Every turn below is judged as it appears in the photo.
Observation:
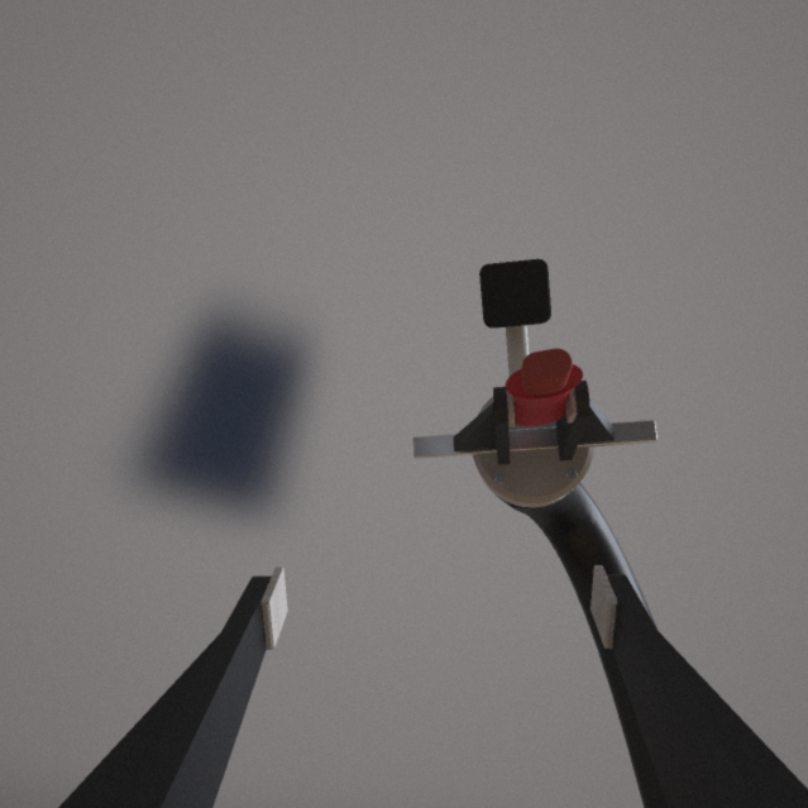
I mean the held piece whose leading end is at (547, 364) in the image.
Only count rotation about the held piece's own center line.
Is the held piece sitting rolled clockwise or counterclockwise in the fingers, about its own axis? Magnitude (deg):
Counterclockwise, 6 deg
